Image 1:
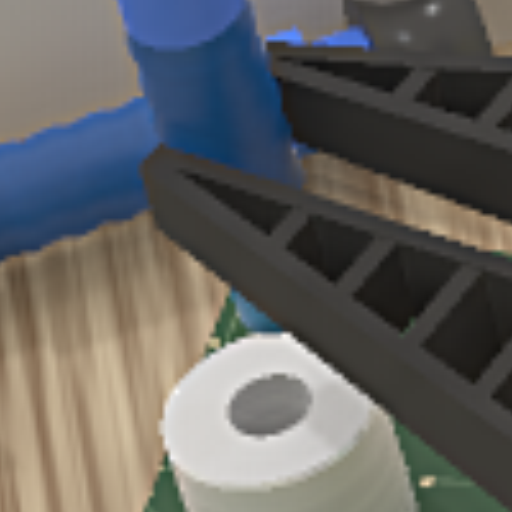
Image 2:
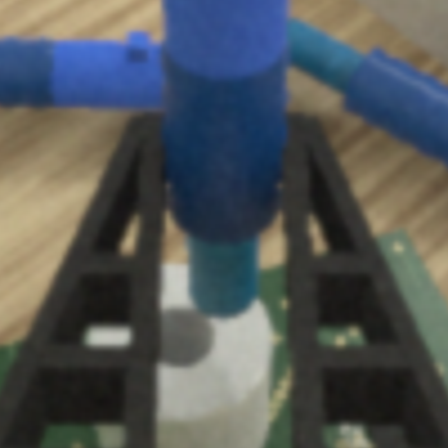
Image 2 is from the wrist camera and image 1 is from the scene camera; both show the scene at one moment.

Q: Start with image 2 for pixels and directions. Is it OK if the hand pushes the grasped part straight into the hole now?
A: No. Shift the grasped part 4 mm left. Then slide it straight in.
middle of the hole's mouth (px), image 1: [269, 405]
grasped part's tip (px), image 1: [279, 307]
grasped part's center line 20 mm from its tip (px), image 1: [224, 136]
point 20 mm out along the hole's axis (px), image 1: [214, 238]
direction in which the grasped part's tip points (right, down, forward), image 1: [0.16, 0.72, 0.68]
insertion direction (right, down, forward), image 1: [0.16, 0.71, 0.68]
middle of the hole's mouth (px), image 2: [179, 336]
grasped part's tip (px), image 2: [222, 291]
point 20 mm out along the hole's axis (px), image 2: [174, 210]
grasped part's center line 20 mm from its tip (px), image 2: [224, 155]
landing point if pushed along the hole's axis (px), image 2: [223, 336]
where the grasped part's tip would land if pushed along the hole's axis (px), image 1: [299, 370]
